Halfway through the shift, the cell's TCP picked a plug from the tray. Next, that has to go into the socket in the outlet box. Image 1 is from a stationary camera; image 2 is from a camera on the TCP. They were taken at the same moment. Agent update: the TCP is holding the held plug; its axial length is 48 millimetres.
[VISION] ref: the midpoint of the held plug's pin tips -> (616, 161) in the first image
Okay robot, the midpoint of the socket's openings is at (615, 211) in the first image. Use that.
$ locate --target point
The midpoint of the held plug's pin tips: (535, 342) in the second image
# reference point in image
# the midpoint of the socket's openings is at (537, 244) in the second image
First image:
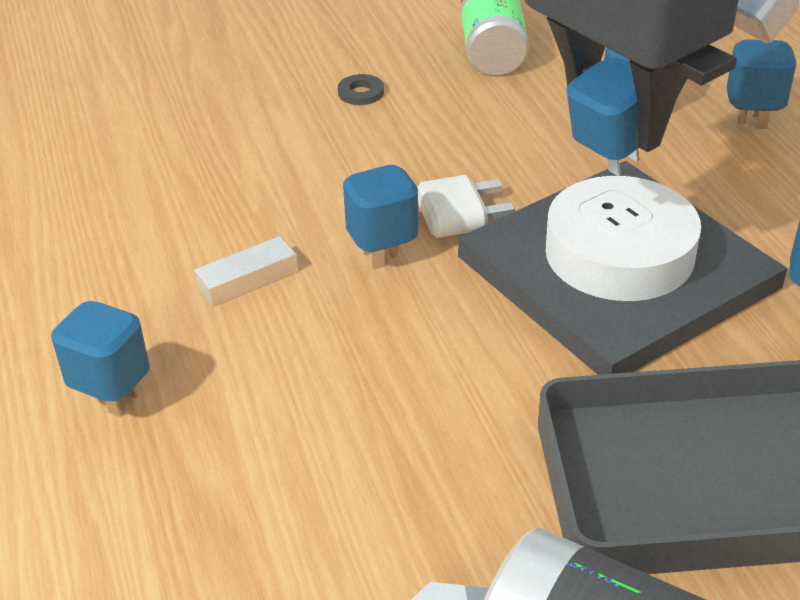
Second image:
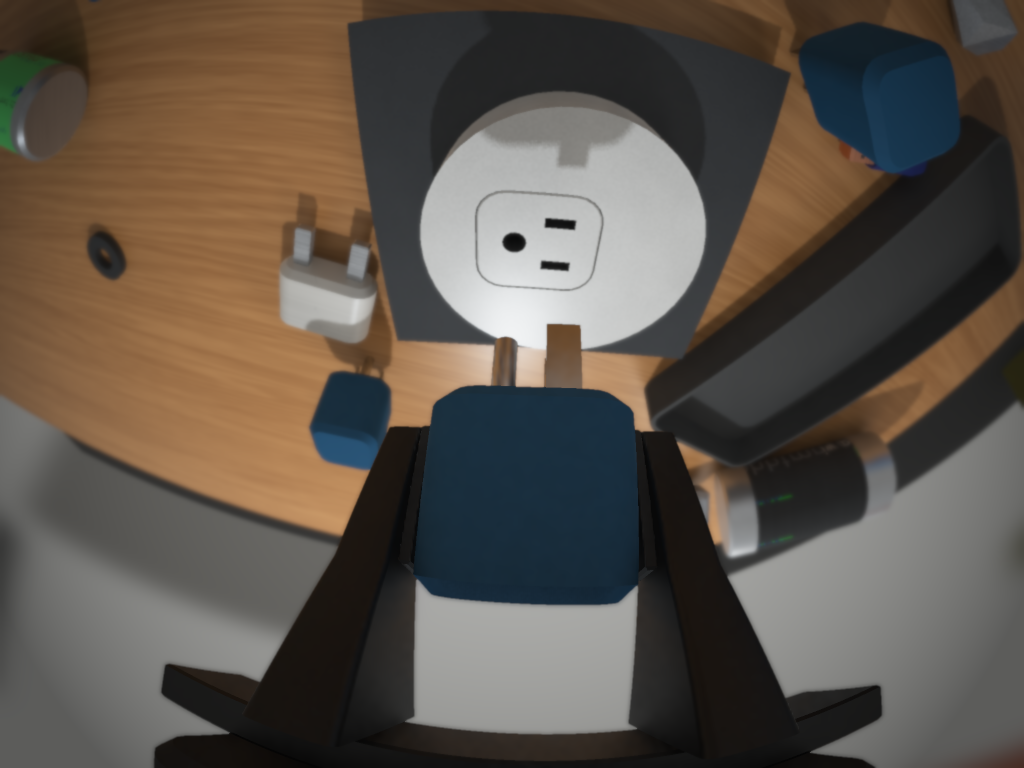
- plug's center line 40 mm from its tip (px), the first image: (609, 97)
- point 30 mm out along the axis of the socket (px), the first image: (621, 161)
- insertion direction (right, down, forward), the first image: [0.02, 0.75, 0.66]
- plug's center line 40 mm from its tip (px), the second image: (527, 549)
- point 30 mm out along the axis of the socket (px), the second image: (537, 322)
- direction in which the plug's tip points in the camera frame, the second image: [0.05, -0.90, 0.44]
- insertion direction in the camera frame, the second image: [0.04, -0.78, 0.63]
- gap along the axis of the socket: 32 mm
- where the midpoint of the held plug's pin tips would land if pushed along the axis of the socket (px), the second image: (535, 255)
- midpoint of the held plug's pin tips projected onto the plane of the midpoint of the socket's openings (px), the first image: (610, 214)
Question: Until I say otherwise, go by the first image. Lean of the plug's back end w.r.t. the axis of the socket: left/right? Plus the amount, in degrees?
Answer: left, 9°
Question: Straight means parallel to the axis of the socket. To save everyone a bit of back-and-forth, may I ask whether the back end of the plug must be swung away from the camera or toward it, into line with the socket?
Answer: Away
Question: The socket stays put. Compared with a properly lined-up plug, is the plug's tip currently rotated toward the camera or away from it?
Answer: The tip is rotated 9° away from the camera.
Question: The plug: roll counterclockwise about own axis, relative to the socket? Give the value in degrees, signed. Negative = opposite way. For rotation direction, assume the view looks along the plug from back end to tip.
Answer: 4
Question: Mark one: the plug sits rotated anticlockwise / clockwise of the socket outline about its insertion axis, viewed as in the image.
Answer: anticlockwise
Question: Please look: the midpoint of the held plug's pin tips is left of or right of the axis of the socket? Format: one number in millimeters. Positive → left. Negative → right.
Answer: 3
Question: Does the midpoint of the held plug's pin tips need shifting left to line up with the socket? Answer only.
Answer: no
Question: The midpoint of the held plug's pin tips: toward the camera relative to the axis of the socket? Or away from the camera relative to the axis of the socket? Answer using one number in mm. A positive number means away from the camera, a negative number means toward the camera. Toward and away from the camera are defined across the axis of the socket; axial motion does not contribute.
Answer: -3
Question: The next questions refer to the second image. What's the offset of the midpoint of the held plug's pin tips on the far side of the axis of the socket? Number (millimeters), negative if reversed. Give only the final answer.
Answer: 4
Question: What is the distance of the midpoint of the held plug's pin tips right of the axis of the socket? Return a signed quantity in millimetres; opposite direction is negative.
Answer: 0
